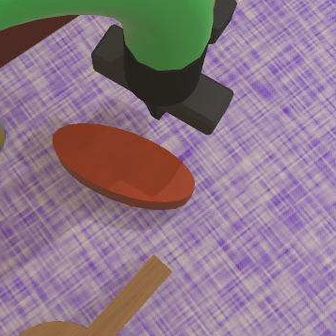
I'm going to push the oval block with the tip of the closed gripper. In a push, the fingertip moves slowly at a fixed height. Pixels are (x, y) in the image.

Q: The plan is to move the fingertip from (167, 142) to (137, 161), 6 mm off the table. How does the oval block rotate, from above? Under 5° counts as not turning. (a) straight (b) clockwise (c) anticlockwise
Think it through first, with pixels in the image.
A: In the image, it goes mostly left.
The center of mass is at (123, 167).
The push's line passes through the center of mass.
Pushing left, through the center of mass, slides it with almost no turn.
Answer: a
